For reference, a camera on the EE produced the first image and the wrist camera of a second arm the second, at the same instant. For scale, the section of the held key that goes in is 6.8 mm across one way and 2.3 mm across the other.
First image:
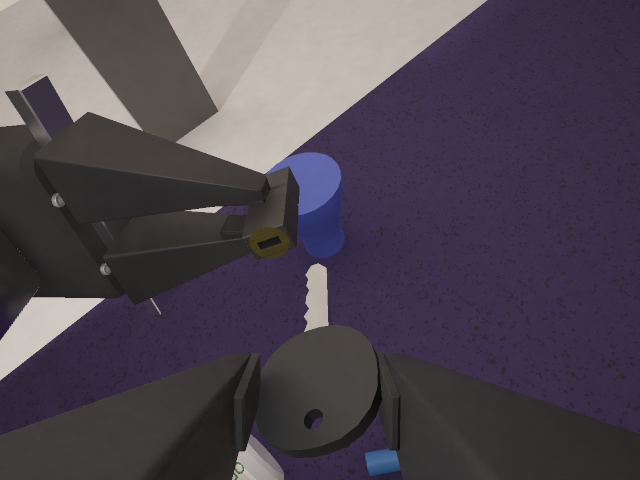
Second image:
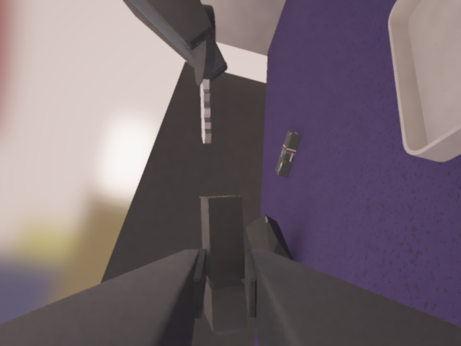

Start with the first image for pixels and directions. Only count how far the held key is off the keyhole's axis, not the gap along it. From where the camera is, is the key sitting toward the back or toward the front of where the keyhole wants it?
front
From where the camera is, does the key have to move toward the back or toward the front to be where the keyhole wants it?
back
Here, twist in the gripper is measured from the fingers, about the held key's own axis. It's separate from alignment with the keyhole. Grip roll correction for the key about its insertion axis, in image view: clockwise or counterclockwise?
clockwise
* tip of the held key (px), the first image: (316, 267)
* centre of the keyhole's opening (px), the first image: (269, 242)
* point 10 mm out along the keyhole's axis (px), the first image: (266, 263)
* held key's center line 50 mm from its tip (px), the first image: (317, 451)
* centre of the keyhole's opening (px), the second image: (220, 196)
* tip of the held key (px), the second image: (207, 143)
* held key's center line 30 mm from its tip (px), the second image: (204, 64)
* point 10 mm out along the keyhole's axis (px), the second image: (218, 164)
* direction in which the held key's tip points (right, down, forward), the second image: [0.04, 1.00, -0.06]
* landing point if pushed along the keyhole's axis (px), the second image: (208, 196)
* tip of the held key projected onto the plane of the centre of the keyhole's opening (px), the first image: (316, 225)
